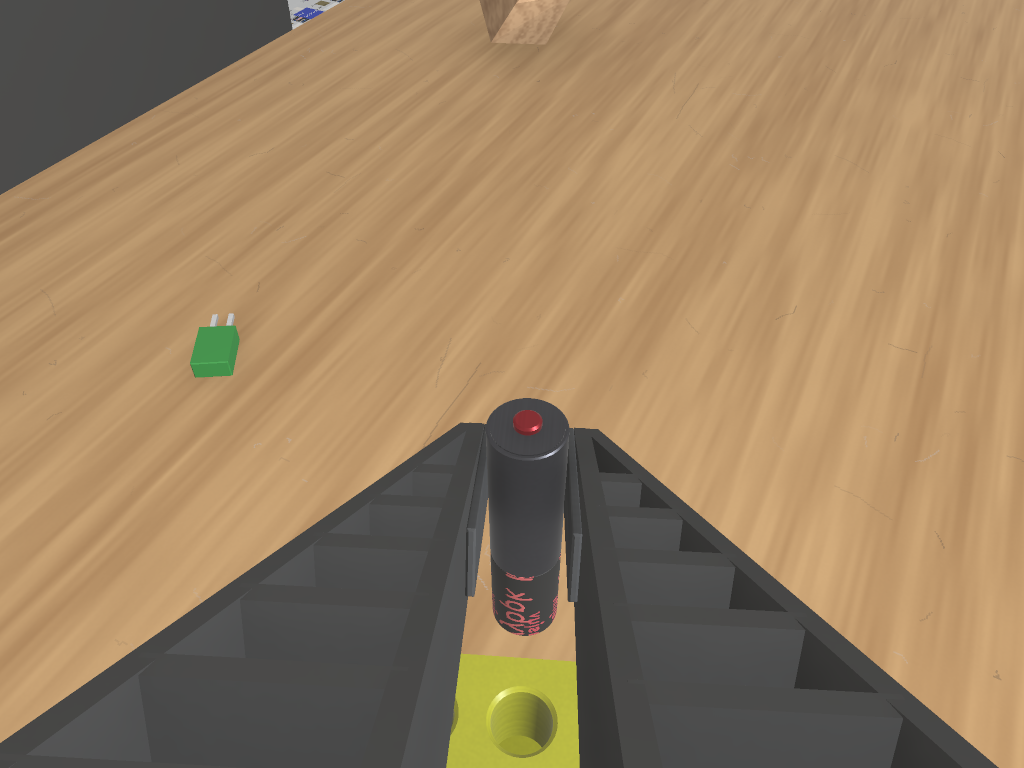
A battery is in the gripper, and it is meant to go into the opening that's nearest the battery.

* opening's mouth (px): (521, 720)
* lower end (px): (524, 607)
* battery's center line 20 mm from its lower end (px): (525, 536)
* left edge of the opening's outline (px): (490, 718)
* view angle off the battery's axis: 29.7 degrees
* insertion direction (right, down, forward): [-0.02, 0.70, 0.71]
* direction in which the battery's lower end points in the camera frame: [0.00, 0.71, 0.71]
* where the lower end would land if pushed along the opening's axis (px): (520, 694)
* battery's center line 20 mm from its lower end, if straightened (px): (528, 537)

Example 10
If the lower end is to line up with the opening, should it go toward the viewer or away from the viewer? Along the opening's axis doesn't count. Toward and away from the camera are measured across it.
toward

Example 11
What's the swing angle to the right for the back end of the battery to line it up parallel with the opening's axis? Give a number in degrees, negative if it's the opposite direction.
1.1

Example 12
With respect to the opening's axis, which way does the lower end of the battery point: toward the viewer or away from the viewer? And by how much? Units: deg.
0.2 degrees toward
